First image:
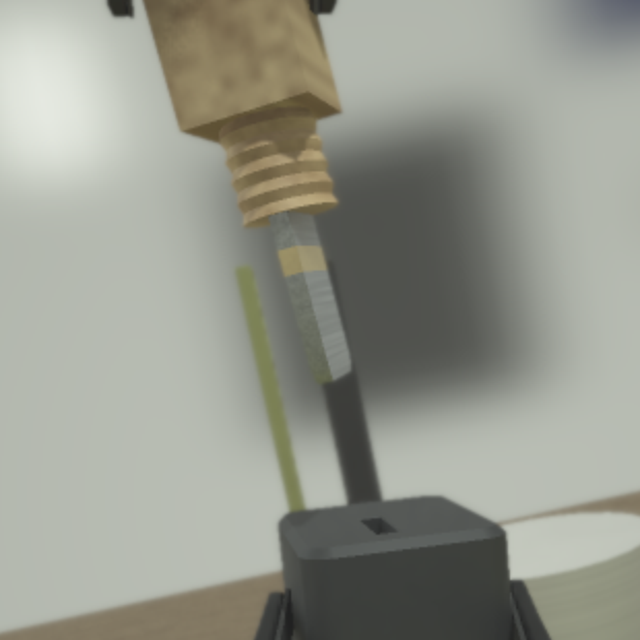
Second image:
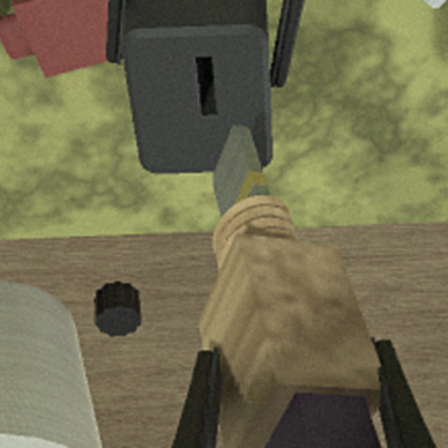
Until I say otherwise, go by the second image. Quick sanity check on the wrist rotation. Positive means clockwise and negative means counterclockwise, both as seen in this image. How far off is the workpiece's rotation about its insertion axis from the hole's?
22°
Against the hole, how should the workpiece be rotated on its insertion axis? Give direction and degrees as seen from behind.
Anticlockwise 22°
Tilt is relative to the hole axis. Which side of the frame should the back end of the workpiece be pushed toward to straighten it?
Left
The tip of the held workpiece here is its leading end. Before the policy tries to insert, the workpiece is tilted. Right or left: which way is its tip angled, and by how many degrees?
Left, 10 degrees
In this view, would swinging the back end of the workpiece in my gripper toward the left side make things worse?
No
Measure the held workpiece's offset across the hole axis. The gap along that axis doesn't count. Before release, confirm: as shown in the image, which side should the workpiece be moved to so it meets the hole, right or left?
Left
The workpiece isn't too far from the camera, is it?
No, it isn't.
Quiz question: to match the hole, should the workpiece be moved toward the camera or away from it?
Away from it
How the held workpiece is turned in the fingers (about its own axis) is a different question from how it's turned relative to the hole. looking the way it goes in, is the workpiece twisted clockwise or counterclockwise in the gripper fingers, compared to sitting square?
clockwise
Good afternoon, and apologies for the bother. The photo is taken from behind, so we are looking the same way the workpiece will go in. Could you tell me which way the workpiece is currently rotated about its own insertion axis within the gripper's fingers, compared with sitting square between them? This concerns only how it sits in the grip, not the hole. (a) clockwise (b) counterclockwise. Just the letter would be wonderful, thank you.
a
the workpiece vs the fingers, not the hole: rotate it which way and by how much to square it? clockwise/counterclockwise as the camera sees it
counterclockwise, 23°
